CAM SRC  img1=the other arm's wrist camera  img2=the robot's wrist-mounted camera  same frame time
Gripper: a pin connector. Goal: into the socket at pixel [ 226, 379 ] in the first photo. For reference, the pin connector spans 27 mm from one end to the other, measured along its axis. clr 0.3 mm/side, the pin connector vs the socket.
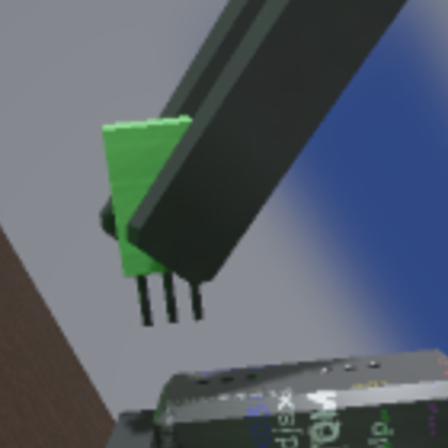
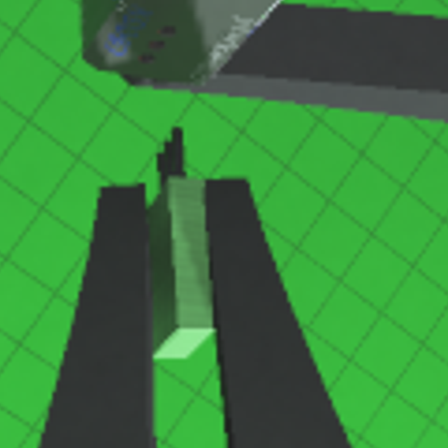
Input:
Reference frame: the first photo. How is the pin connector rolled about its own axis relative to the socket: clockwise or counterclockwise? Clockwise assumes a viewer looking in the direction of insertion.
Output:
Counterclockwise
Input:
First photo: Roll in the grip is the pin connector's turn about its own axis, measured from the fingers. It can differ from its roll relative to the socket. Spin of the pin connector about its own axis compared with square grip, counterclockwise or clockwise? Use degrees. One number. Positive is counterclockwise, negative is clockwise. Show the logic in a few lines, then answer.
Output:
Across its tip, its midline runs from (143, 326) to (203, 319)
Square in the fingers, that would run from (145, 328) to (201, 317)
So it's rolled about 18° clockwise
So: -18
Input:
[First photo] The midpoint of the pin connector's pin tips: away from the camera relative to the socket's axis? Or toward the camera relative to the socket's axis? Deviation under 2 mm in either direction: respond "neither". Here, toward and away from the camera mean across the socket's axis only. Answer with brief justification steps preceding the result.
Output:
The first photo: tip at (173, 322), socket at (226, 379)
The second photo: tip at (169, 141), socket at (157, 45)
Let g be the gap along the axis, d the offset away from the first photo's camera, and s the offset to the right in the first photo
s ≈ -6.4 mm
In the first photo it looks 8.6 mm out along the axis: 0.95 g + 0.3 d + 0.01 s = 8.6
In the second photo it looks 0.8 mm across the axis (right is positive): -0.95 d + 0.32 s = 0.8
Solving: g = 10.1 mm, d = -3.0 mm
So: Toward
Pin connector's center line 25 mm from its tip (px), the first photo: (148, 137)
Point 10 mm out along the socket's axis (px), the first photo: (218, 312)
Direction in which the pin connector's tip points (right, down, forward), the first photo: [0.09, 0.94, 0.34]
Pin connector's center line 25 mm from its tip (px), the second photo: (181, 329)
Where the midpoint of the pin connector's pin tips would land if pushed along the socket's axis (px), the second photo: (164, 72)
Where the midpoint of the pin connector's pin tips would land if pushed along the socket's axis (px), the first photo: (182, 391)
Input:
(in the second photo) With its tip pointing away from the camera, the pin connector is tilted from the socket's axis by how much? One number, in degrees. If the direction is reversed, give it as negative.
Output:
0
